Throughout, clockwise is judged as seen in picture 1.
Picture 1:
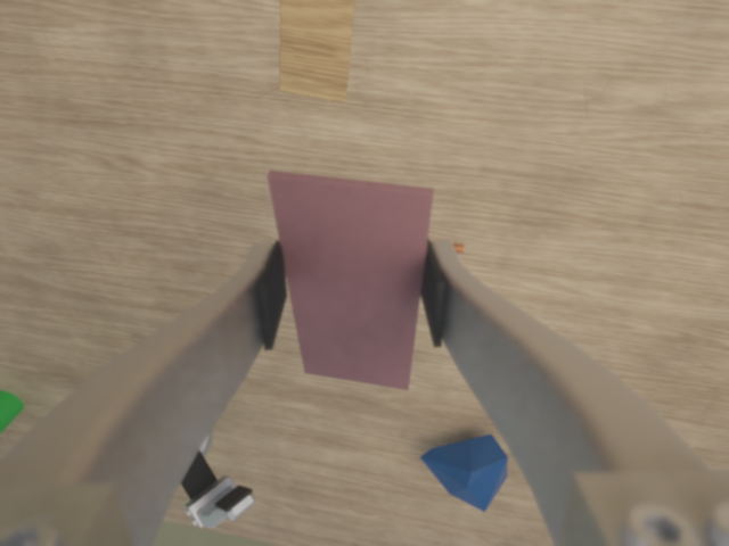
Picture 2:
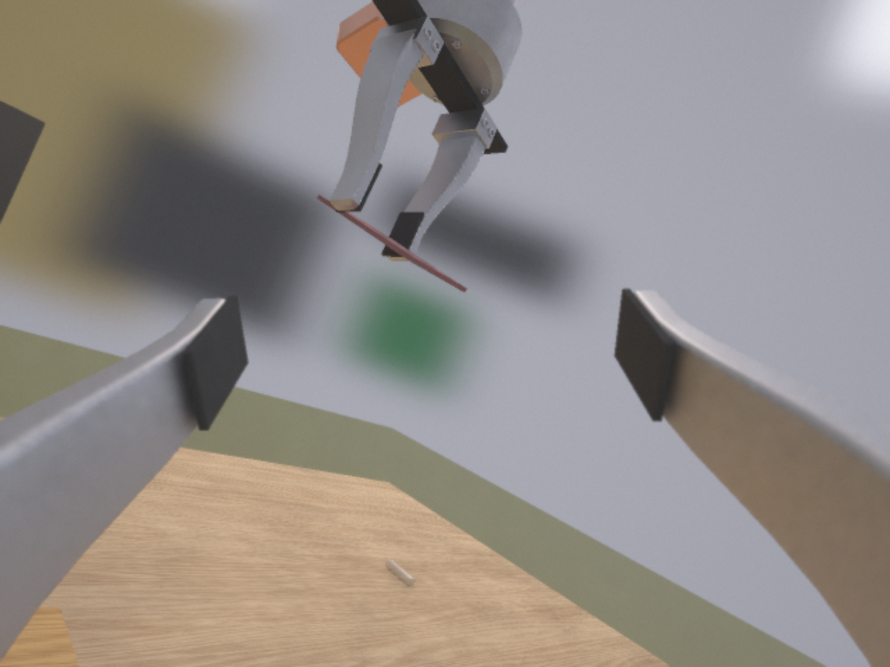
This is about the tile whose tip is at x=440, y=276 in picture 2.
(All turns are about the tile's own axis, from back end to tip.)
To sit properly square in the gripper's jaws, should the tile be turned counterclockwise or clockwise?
counterclockwise
